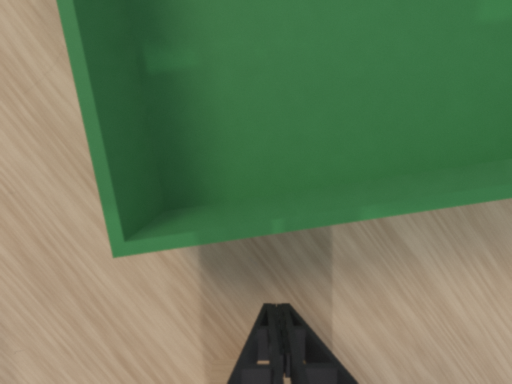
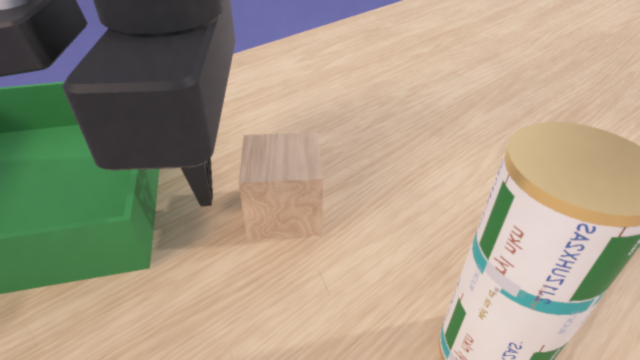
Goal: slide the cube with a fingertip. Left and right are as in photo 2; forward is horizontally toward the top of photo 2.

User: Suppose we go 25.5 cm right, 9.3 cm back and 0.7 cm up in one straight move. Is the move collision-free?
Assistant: No
